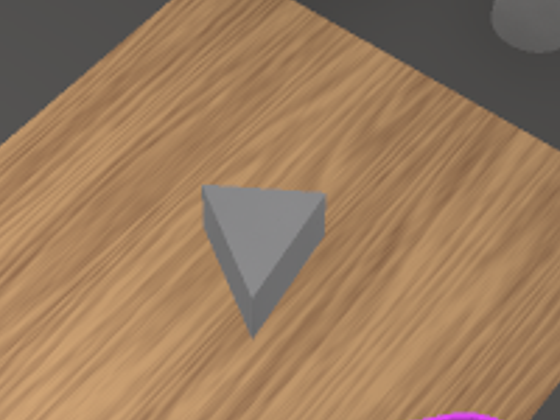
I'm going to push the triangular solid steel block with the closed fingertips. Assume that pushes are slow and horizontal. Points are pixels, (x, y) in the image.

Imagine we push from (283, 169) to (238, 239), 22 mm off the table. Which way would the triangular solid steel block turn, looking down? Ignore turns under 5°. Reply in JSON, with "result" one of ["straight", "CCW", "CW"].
{"result": "CCW"}

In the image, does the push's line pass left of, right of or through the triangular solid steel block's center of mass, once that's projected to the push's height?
Left of it

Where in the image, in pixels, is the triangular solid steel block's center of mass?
(260, 245)

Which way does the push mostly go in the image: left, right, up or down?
down
